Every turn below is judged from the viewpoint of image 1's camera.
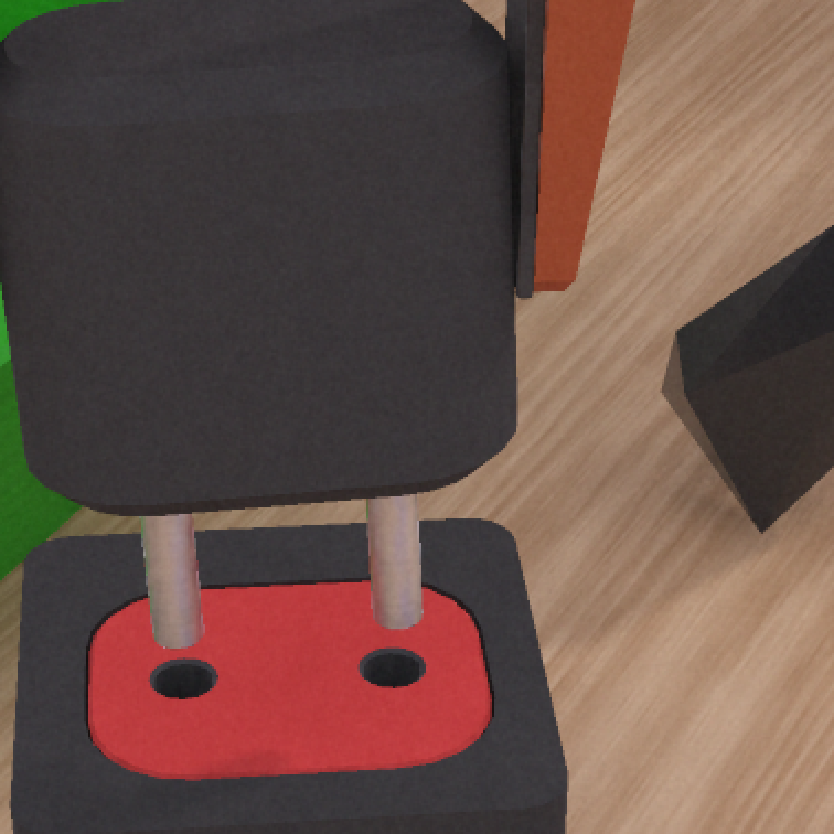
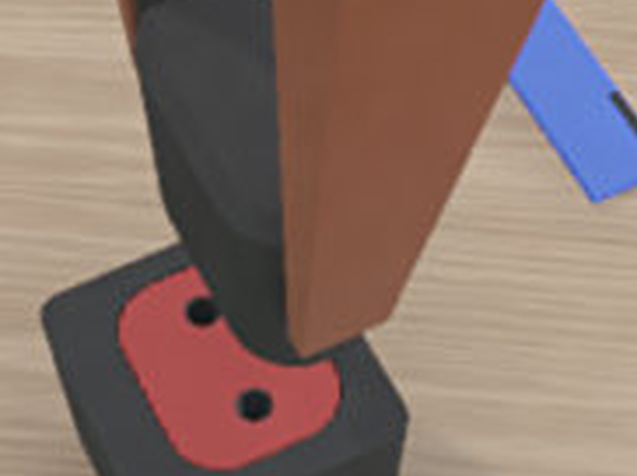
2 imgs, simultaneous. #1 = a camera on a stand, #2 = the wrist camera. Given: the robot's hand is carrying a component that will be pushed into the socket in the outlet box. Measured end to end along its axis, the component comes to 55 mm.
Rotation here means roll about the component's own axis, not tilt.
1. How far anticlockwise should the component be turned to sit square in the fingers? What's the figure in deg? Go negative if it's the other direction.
0
